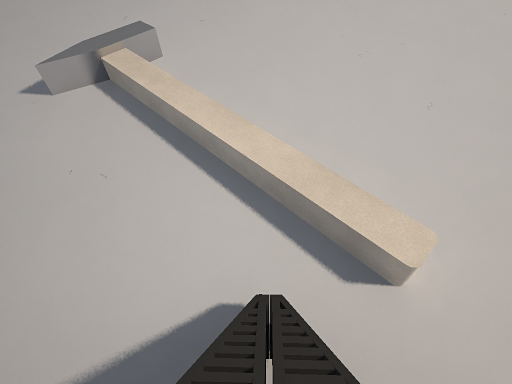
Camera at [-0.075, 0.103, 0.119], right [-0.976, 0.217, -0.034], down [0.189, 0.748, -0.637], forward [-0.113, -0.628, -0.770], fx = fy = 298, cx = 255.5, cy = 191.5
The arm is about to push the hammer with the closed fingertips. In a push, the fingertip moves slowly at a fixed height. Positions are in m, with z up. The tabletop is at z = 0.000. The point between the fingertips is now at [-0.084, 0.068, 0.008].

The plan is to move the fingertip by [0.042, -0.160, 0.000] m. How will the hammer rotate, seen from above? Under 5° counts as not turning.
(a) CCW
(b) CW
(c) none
a
